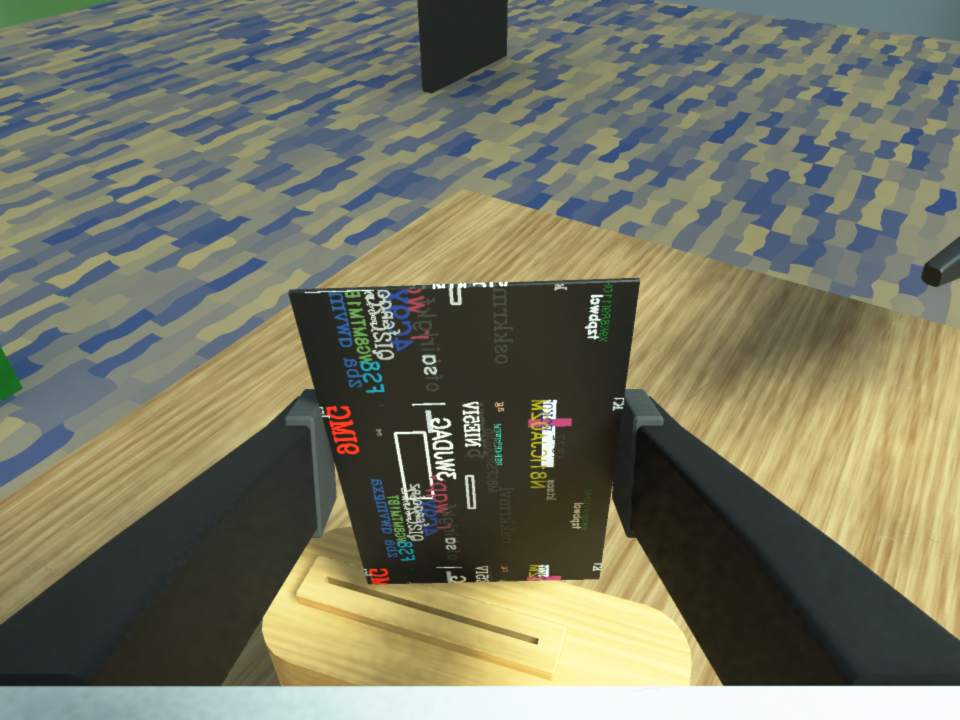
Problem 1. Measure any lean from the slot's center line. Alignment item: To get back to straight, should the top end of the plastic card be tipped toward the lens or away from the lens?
The top end should be tipped 4° away from the lens.

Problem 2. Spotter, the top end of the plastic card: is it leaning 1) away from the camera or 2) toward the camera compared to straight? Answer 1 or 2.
2

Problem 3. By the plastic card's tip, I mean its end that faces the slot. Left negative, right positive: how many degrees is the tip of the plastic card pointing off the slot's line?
2°

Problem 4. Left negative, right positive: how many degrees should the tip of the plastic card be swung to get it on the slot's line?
-2°

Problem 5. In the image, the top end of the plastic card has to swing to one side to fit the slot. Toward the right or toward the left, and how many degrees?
Toward the right, 2°

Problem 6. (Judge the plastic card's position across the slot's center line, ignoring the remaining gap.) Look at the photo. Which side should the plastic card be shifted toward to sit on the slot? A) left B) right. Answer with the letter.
A

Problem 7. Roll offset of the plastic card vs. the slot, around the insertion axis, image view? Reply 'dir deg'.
ccw 18

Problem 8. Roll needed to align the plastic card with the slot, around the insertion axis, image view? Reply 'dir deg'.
cw 18
